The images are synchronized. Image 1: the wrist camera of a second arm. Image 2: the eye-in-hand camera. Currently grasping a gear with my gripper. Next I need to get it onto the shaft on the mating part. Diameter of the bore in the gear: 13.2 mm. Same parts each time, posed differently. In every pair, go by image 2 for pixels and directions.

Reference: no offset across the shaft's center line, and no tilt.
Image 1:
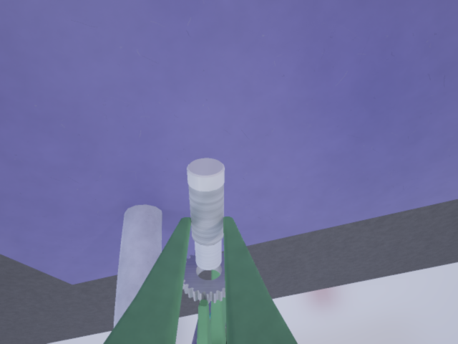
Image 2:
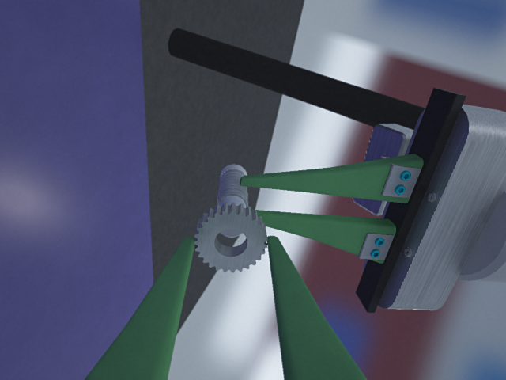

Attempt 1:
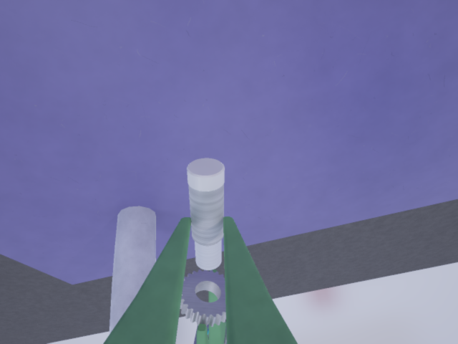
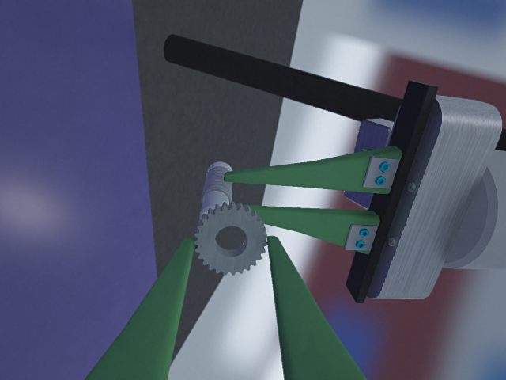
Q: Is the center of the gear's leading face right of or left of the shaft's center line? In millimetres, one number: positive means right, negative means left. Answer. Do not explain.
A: 7.9
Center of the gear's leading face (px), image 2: [230, 235]
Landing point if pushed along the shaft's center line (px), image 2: [231, 220]
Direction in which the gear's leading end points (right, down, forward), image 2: [-0.11, -0.23, 0.97]
